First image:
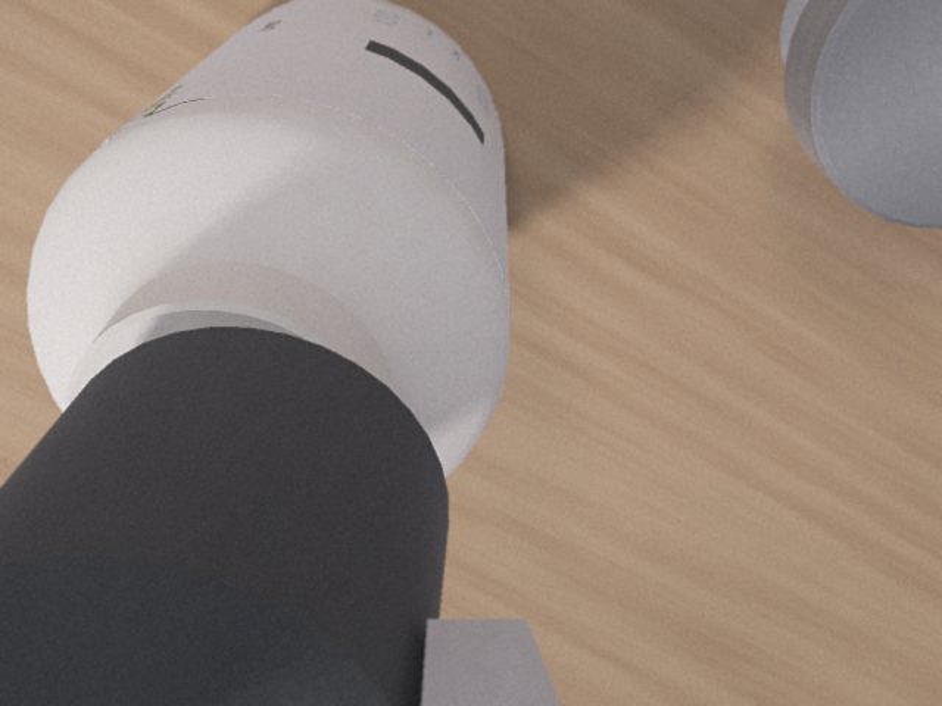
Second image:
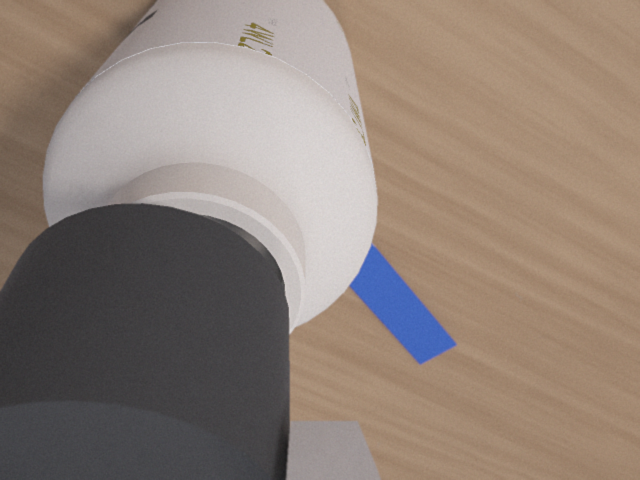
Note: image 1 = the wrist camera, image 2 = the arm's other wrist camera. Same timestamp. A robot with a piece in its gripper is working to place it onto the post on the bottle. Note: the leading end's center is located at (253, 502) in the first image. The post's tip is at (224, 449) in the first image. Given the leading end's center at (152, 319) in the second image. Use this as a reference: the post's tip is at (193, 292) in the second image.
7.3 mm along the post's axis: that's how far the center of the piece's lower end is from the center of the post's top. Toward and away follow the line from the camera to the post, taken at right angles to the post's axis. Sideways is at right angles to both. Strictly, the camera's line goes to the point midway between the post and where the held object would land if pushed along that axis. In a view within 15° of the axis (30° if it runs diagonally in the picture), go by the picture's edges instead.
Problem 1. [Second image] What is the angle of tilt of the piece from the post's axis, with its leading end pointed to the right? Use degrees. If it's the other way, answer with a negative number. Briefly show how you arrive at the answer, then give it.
Leading end at (152, 319)
20 mm back along its center line: (123, 436)
If it were straight, that would be at (117, 432)
The difference has a component of 6.2 px to the right
At about 9.11 px/mm, that's 6.2 / 9.11 = 0.7 mm
Its back end leans asin(0.7 / 20) = 2° that way, so its leading end points to the left
Final answer: -2

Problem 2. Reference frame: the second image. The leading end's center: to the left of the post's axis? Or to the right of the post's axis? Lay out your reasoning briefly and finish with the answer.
Leading end at (152, 319), post at (193, 292)
Gap along the axis ≈ 7.3 mm
Pushed straight on, it lands at (162, 287)
Its miss has a component of 31.4 px to the left
Scale that way ≈ 6.88 px/mm
Offset = 31.4 / 6.88 = 4.6 mm
Final answer: Left

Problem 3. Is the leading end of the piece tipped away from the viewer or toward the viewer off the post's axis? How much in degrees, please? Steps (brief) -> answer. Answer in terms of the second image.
If it were straight, the piece would be seen about 41° from end-on
It's seen about 42° from end-on
Its back end leans 42 - 41 = 1° away from the viewer, so its leading end points toward the viewer
Final answer: 1° toward
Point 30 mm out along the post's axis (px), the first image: (127, 678)
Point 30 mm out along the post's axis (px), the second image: (154, 457)
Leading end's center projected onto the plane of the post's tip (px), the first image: (269, 458)
